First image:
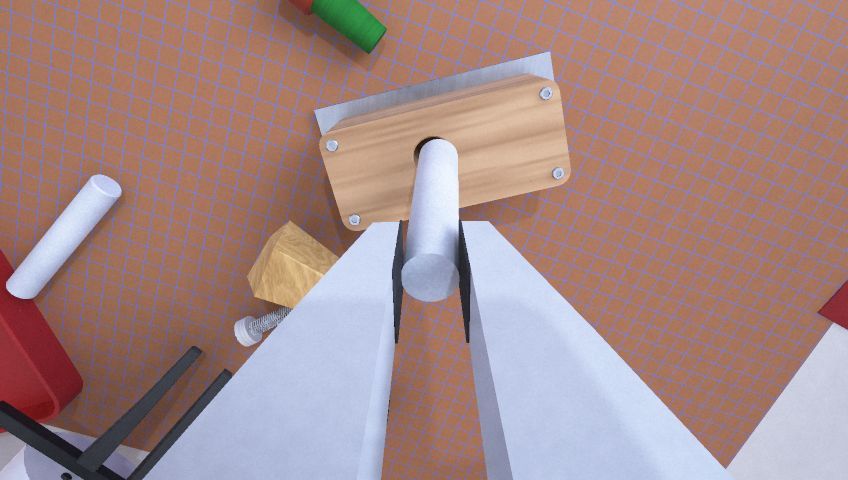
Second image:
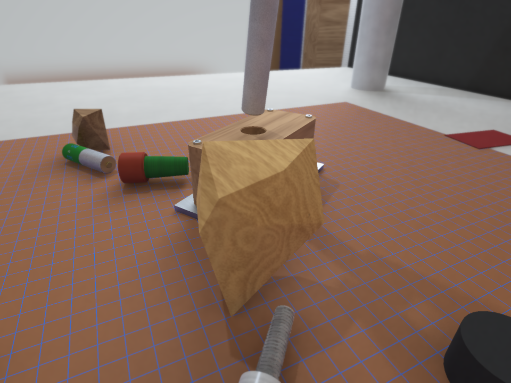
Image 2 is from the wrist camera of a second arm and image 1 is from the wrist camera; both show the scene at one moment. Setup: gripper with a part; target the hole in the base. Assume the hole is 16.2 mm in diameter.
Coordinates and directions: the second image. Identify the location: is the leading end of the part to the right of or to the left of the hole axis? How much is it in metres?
0.0005 m left

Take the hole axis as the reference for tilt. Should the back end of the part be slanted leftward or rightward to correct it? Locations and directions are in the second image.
It should be slanted leftward.

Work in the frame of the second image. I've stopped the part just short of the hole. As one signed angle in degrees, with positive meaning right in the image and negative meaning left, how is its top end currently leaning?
5°

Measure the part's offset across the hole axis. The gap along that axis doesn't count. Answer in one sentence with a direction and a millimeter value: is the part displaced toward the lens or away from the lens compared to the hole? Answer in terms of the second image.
It is displaced 3.2 mm away from the lens.

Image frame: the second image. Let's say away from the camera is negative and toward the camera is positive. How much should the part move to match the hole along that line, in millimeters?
+3.2 mm

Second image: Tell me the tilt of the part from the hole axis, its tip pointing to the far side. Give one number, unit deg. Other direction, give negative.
9

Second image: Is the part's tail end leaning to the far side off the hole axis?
No
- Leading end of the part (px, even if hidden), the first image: (438, 156)
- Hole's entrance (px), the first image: (433, 157)
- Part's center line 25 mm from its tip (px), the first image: (436, 183)
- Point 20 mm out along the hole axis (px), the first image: (433, 168)
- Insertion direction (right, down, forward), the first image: [0.01, -0.36, 0.93]
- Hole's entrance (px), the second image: (253, 130)
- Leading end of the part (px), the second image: (252, 111)
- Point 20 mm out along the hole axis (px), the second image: (253, 98)
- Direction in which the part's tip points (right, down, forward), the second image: [-0.11, 0.78, 0.62]
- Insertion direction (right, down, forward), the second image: [-0.01, 0.87, 0.49]
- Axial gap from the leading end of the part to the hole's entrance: 0.0116 m
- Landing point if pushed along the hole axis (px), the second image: (252, 128)
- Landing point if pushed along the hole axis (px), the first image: (438, 150)

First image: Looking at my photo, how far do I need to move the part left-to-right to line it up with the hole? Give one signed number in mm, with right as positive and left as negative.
-1.9 mm

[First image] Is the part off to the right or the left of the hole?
It's off to the right.
